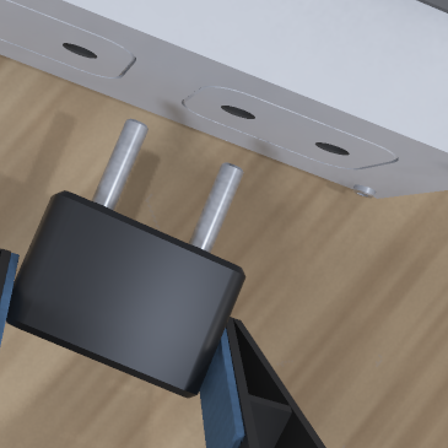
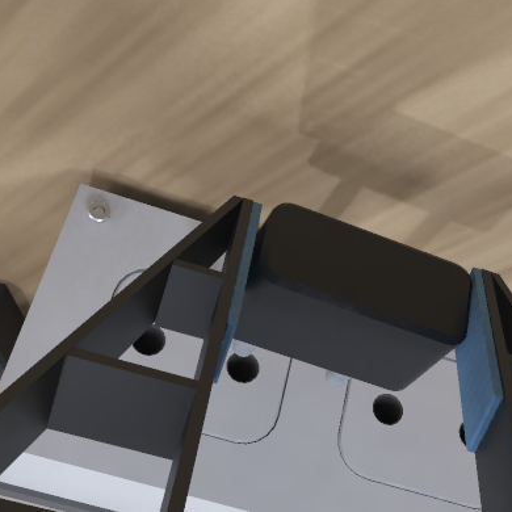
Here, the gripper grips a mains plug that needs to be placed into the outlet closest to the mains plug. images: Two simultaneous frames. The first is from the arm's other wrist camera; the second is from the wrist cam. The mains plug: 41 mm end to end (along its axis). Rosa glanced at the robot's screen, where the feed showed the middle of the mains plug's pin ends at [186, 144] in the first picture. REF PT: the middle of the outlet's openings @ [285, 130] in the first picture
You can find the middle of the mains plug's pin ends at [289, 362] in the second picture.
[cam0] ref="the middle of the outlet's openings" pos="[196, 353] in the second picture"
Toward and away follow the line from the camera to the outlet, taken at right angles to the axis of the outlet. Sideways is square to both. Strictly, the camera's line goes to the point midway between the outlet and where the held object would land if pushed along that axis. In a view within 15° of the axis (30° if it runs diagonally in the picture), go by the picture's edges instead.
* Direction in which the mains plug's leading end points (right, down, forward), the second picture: [-0.41, 0.51, 0.76]
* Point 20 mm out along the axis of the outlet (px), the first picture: [250, 233]
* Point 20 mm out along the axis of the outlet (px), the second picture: [217, 311]
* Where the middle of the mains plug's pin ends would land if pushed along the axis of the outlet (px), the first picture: [202, 98]
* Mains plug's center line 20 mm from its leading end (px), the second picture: [326, 321]
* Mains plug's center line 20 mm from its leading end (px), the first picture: [142, 247]
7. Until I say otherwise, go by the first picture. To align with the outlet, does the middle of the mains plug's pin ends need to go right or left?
Right
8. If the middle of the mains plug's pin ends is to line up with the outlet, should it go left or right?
Right
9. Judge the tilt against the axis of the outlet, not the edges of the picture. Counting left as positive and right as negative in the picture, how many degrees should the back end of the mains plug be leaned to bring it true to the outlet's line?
-4°
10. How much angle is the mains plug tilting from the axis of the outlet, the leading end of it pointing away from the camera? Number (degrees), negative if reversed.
0
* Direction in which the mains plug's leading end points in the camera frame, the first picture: [0.39, -0.92, 0.10]
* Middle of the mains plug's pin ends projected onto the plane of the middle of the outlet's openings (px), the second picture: [277, 379]
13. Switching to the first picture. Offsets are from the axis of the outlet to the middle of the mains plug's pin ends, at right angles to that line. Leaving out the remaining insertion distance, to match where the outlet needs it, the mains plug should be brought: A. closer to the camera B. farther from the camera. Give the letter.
B
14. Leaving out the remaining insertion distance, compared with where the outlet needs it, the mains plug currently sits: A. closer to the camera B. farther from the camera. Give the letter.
A
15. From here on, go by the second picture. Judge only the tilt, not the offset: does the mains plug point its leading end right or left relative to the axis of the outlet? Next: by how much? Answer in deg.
4 deg left
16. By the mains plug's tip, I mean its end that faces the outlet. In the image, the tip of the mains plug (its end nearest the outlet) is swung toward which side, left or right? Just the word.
left
